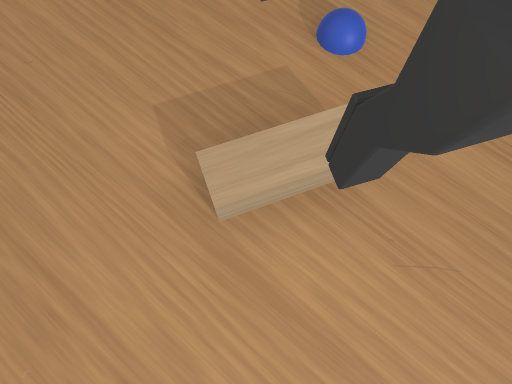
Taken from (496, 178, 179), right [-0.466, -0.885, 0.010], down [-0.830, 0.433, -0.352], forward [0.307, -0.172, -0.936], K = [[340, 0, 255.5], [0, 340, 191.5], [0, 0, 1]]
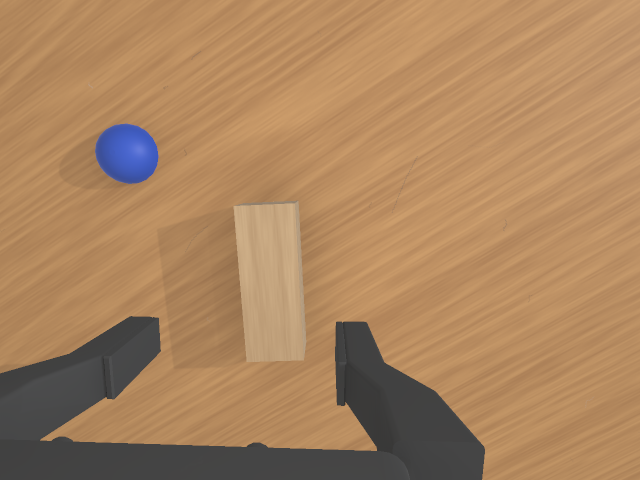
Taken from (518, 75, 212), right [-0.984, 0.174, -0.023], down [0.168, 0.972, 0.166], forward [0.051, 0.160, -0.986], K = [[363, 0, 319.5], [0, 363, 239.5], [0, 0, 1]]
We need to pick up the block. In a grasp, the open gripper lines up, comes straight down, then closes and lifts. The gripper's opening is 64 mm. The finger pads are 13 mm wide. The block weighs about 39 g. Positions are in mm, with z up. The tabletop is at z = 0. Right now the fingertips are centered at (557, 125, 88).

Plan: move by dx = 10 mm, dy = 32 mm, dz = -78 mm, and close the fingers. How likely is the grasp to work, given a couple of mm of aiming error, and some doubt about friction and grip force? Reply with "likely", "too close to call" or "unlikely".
likely

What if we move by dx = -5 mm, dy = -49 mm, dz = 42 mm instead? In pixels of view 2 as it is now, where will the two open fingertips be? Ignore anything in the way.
(45, 209) and (325, 214)

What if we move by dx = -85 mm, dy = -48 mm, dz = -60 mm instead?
(357, 166) and (487, 168)

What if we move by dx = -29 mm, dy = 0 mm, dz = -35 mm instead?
(257, 292) and (398, 295)

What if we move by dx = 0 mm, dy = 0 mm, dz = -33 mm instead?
(194, 303) and (334, 306)

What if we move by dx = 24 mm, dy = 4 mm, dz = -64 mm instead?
(173, 298) and (291, 301)

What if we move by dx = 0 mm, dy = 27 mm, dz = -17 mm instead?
(193, 377) and (345, 381)

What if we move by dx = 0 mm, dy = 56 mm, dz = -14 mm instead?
(207, 441) and (356, 445)

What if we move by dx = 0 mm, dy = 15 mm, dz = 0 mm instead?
(170, 372) and (342, 376)
